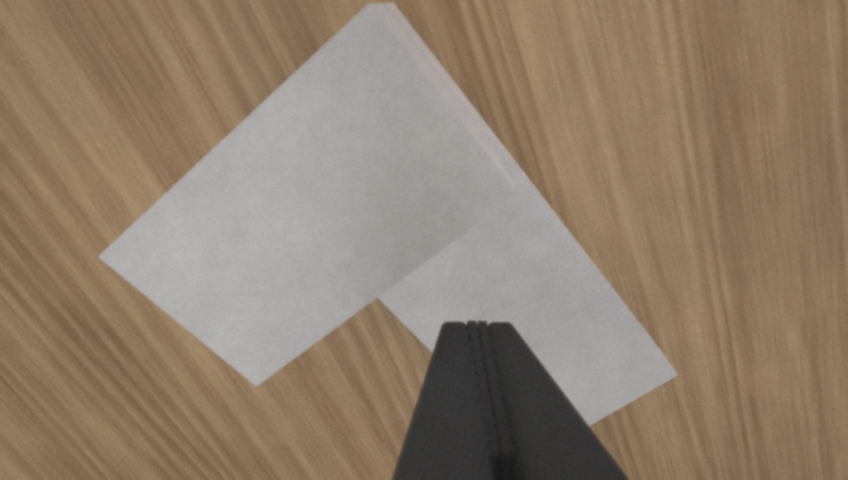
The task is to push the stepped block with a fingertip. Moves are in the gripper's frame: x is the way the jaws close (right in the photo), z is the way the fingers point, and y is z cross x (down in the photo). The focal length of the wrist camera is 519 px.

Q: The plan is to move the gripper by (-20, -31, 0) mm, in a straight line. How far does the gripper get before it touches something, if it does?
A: About 16 mm

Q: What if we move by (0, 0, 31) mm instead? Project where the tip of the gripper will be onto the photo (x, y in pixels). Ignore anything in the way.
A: (463, 281)
